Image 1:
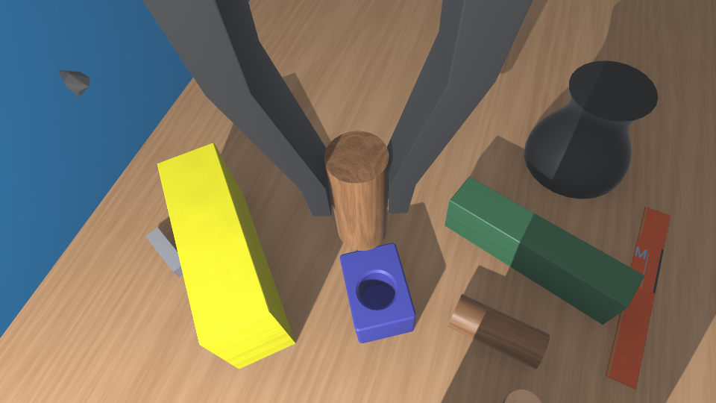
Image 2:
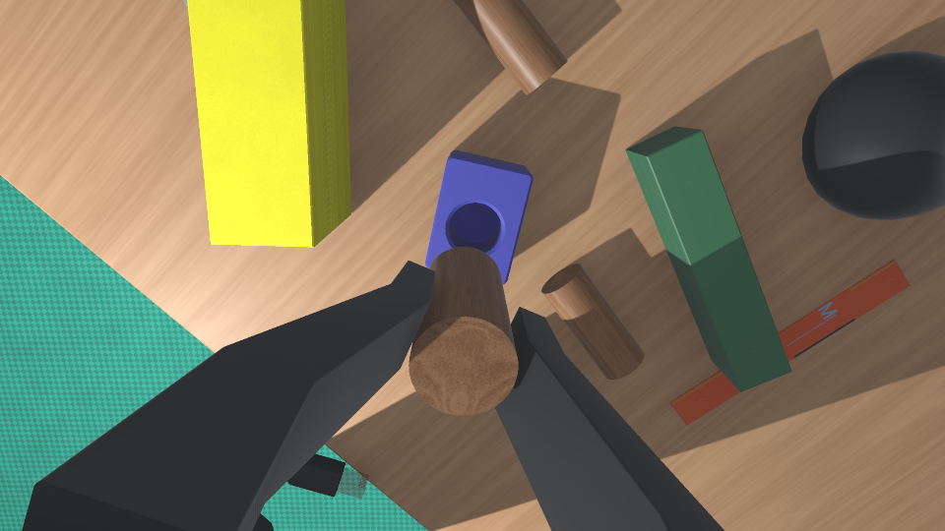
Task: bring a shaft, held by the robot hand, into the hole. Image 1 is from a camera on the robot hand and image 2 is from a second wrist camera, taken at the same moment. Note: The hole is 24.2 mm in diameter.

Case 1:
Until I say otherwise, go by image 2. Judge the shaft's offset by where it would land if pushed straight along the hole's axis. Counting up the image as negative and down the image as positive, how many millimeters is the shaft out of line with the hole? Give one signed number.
-1.4 mm
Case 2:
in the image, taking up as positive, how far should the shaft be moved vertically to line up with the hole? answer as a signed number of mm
-1.4 mm
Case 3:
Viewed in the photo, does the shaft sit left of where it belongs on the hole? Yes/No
Yes
